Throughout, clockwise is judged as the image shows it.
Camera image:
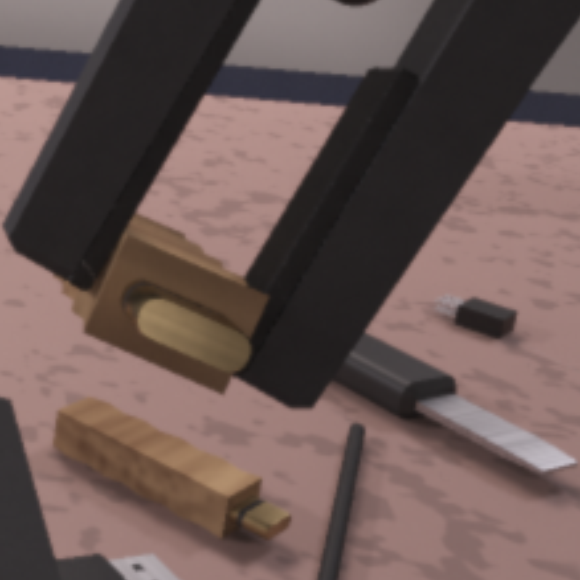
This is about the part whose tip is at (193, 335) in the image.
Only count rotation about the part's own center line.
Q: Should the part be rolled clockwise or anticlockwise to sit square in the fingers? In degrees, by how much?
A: clockwise, 6°
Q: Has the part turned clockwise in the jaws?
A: no
